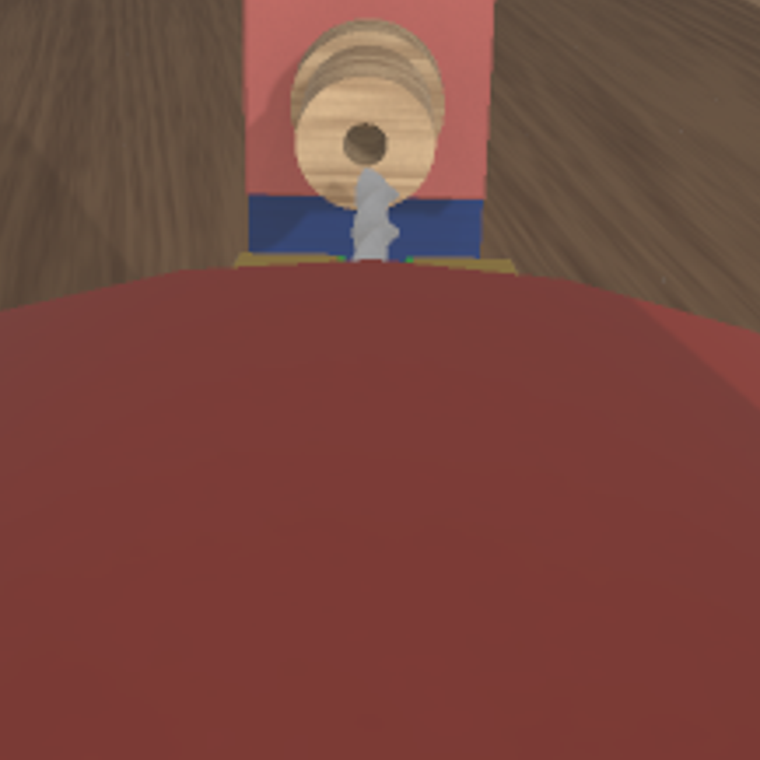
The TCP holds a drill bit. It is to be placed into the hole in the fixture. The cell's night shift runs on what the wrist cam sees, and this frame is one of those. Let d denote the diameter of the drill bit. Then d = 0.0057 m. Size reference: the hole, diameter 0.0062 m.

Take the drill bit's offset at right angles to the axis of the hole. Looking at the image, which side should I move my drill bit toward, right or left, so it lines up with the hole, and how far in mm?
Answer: Left, 1.8 mm
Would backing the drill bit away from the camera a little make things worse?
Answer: Yes
